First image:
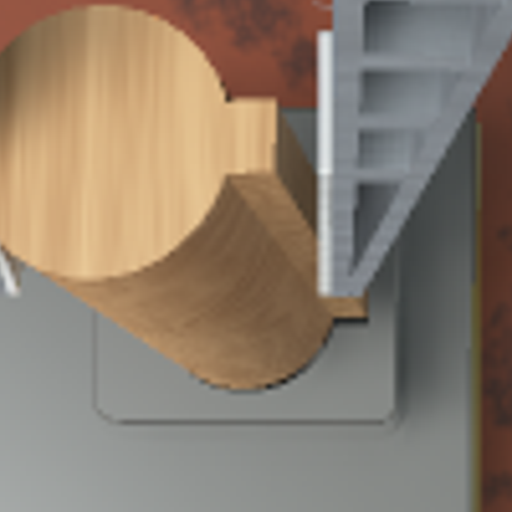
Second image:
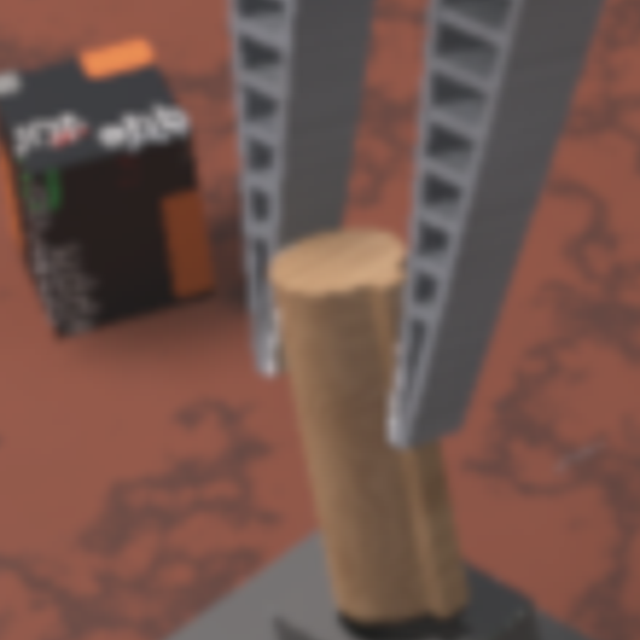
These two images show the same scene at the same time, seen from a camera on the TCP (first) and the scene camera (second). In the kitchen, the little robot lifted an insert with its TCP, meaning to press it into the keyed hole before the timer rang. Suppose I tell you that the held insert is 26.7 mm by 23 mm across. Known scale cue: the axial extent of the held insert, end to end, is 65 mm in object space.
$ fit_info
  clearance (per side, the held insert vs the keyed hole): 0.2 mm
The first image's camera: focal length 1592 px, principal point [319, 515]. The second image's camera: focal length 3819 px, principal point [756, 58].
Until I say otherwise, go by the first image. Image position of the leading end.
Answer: [244, 295]
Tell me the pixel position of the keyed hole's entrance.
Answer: [246, 299]
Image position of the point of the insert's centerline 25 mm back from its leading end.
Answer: [199, 249]
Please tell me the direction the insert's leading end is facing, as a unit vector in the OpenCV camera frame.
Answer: [0.15, 0.06, 0.99]
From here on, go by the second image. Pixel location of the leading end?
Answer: [398, 584]
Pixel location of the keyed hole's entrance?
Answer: [402, 604]
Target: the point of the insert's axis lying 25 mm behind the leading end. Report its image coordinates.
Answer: [375, 462]
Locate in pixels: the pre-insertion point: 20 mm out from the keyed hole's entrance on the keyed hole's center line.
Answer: [387, 517]
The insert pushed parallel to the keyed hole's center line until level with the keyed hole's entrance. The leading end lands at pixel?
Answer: [401, 604]
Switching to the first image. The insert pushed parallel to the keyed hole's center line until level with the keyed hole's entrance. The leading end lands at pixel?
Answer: [246, 299]
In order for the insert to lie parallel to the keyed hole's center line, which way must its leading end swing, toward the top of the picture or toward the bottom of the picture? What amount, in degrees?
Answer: 5° up
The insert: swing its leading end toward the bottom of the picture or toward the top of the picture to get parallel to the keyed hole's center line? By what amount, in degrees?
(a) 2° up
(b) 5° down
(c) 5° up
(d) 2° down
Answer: c
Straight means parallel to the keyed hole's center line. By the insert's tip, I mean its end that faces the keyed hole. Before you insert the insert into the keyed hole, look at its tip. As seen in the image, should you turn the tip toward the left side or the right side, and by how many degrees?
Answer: The left side, 8 degrees
